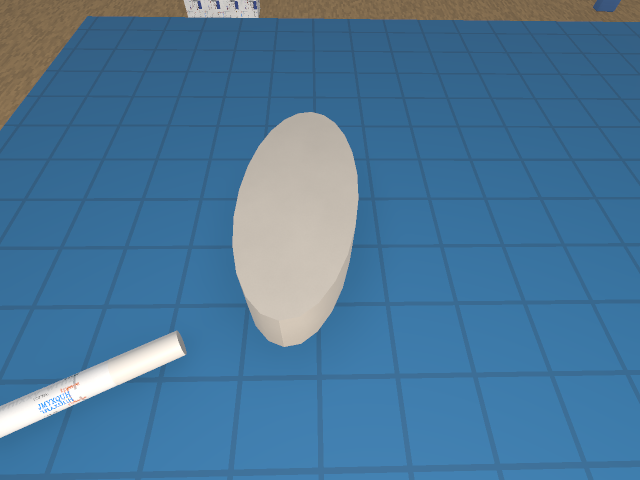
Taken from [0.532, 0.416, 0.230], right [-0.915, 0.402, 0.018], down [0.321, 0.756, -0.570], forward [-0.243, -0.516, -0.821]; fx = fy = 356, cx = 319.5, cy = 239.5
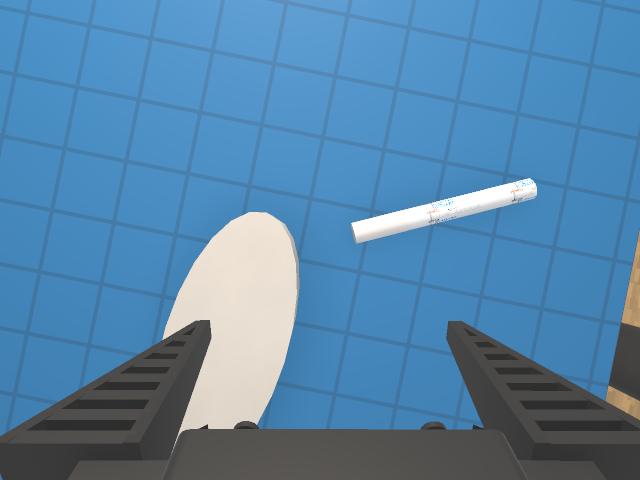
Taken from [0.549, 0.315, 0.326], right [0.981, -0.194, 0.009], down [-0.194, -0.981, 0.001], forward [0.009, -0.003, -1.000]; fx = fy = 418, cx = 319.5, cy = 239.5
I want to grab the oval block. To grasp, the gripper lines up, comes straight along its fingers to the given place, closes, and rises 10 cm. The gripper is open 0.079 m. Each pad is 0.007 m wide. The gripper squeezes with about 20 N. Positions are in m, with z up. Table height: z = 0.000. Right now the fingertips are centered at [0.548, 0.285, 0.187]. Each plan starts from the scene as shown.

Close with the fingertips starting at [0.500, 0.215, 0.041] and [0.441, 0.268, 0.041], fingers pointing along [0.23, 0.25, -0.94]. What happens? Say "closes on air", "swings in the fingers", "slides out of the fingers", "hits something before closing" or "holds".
hits something before closing

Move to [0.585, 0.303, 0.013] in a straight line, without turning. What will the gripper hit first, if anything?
The oval block

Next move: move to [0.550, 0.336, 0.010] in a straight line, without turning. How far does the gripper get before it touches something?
About 0.147 m

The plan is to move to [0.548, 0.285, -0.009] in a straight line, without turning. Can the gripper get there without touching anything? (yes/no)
no
